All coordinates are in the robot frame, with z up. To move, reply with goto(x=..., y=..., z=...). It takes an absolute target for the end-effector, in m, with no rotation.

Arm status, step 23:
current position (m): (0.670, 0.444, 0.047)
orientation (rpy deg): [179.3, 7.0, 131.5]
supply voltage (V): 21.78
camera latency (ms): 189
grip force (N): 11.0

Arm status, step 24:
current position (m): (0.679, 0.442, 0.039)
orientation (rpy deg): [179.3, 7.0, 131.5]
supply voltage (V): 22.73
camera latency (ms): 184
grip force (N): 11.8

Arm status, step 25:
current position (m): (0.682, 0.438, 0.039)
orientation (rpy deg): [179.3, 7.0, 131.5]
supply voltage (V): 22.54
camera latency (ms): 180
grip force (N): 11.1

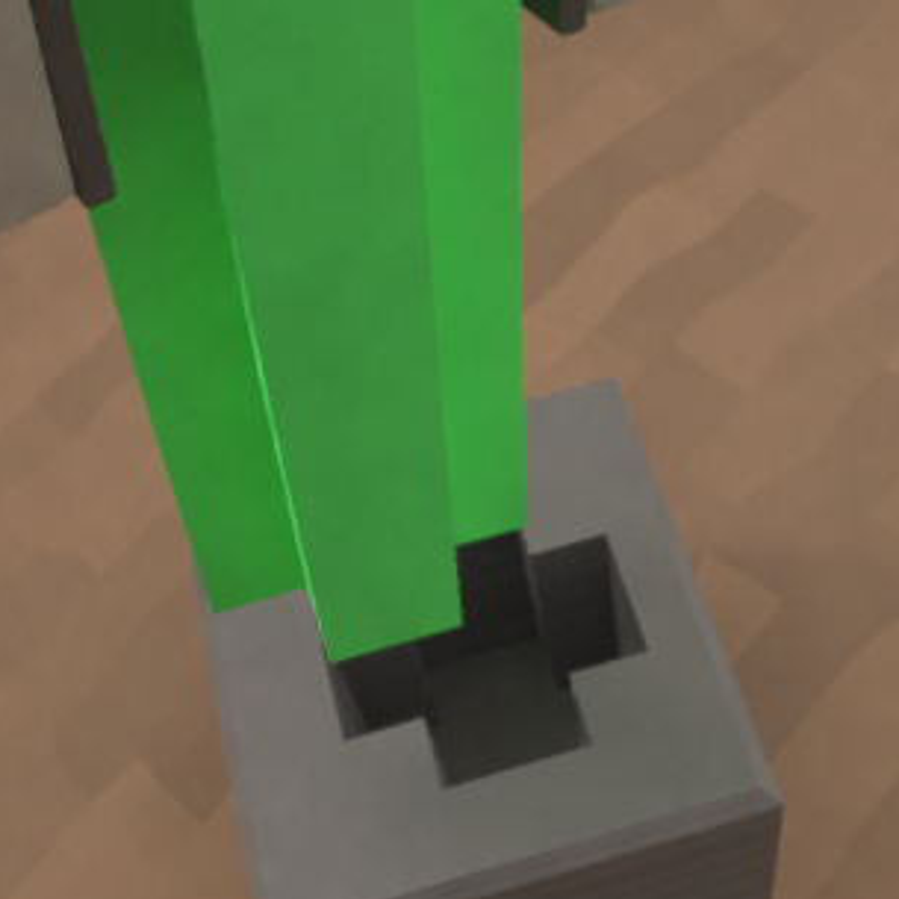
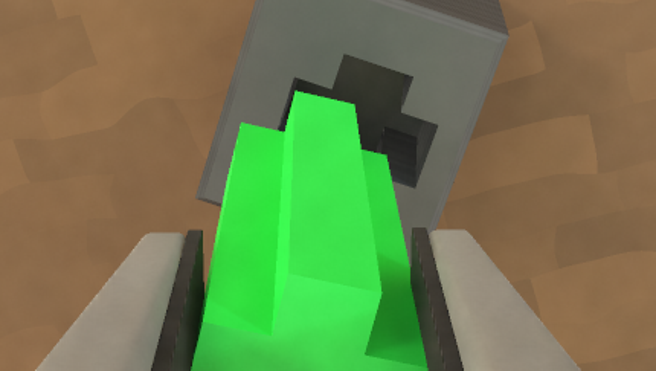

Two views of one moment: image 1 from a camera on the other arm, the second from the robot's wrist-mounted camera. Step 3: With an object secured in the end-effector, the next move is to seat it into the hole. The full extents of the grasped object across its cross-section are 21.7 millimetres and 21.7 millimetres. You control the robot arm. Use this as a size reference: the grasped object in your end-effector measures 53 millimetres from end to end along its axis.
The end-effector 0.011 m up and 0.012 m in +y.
goto(x=0.682, y=0.450, z=0.050)

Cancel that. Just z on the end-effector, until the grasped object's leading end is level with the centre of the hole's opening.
goto(x=0.682, y=0.438, z=0.020)
